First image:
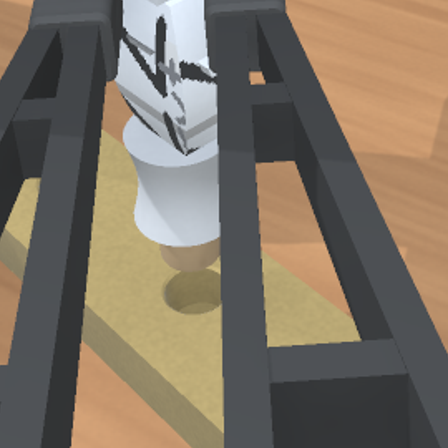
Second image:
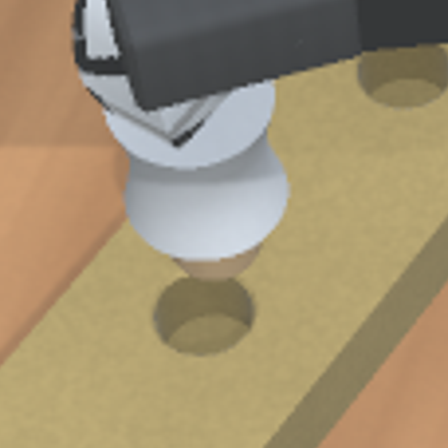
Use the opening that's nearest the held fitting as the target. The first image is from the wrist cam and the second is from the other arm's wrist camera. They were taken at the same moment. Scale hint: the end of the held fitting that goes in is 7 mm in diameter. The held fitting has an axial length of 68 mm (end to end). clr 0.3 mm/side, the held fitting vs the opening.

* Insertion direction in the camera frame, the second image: [-0.05, 0.51, 0.86]
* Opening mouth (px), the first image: (195,288)
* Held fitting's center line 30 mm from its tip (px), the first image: (167,31)
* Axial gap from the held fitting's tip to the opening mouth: 7.9 mm
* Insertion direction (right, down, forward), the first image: [0.06, 0.85, 0.53]
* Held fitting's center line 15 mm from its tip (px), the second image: (193,119)
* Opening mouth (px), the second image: (203,310)
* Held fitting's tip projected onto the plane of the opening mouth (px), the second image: (226,302)
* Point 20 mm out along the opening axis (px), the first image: (181,157)
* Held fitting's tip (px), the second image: (215,243)
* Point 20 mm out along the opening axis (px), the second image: (173,152)
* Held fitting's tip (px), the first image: (191,250)
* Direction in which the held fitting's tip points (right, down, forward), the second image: [-0.05, 0.51, 0.86]
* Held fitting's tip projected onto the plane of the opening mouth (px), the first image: (197,300)
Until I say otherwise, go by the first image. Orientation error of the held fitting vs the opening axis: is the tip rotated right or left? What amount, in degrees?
0°
